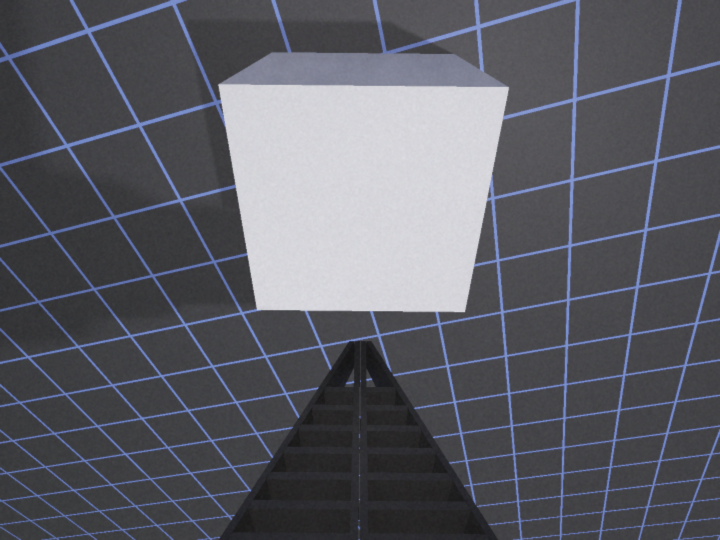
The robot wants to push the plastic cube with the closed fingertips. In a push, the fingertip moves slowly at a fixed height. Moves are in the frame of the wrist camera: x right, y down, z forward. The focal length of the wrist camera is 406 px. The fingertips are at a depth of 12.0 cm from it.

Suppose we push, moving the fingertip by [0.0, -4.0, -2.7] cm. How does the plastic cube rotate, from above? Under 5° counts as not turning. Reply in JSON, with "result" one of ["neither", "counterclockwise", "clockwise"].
{"result": "neither"}

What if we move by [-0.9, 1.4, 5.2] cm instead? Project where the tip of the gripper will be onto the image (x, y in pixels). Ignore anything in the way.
[339, 362]

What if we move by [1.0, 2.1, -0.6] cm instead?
[395, 433]

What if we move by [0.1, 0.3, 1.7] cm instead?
[364, 351]
